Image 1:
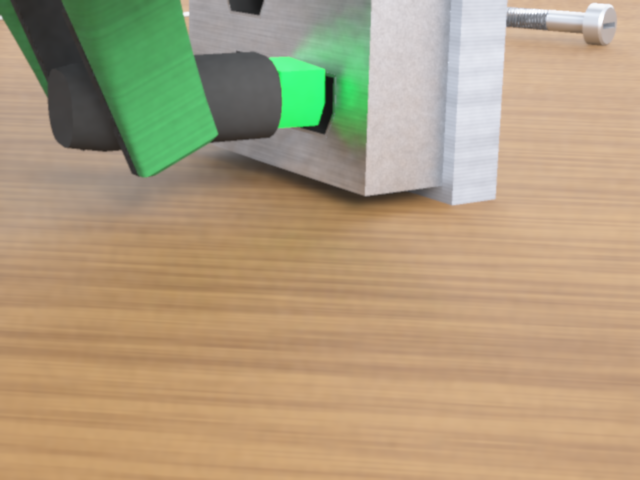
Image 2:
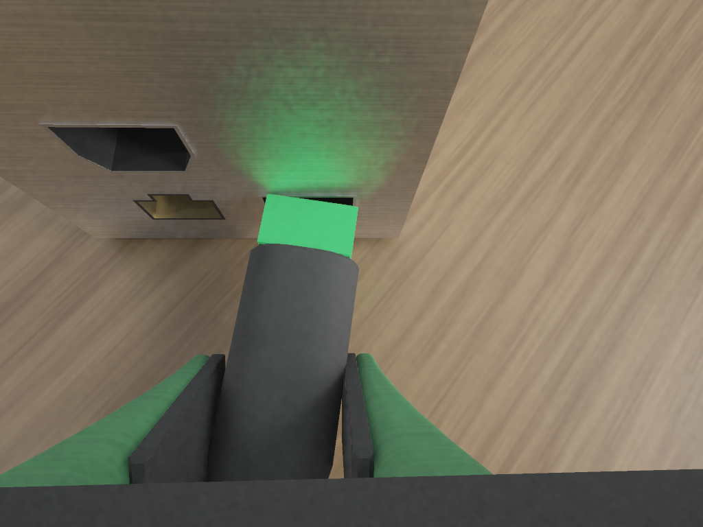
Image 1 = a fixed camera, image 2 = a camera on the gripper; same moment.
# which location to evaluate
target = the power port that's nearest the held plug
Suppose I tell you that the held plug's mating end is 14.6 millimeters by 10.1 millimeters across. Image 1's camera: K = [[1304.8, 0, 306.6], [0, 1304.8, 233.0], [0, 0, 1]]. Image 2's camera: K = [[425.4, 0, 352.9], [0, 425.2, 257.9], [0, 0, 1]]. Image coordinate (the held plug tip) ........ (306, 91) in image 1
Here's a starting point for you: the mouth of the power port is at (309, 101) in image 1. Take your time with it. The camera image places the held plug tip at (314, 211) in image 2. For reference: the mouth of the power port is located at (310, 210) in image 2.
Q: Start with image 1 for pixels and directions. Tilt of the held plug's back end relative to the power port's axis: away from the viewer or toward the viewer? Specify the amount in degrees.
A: away, 8.3°

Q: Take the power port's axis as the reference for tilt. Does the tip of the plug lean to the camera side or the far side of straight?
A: It leans to the camera side, by 8.3°.

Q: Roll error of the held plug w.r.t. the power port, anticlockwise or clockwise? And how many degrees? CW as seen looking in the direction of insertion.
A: clockwise, 1.5°

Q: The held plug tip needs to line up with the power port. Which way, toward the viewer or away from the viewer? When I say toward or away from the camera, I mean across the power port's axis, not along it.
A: away

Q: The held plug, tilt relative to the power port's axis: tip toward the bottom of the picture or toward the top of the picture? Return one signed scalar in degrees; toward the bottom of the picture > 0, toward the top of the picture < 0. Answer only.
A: 0.4

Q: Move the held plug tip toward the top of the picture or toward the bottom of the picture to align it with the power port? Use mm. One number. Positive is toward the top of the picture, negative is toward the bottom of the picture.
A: -1.8

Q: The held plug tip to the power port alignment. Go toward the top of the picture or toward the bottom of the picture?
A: down

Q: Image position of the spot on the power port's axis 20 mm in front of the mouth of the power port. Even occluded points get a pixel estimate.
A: (211, 109)

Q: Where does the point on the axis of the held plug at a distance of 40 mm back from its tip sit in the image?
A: (86, 106)

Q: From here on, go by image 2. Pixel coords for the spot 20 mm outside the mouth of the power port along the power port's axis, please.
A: (307, 324)

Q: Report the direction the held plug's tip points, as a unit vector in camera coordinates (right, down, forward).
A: [0.13, -0.95, 0.29]

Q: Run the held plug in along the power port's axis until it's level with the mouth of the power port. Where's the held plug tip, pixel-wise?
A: (314, 205)

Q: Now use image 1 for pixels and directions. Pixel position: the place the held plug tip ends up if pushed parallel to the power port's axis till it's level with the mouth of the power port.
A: (312, 90)
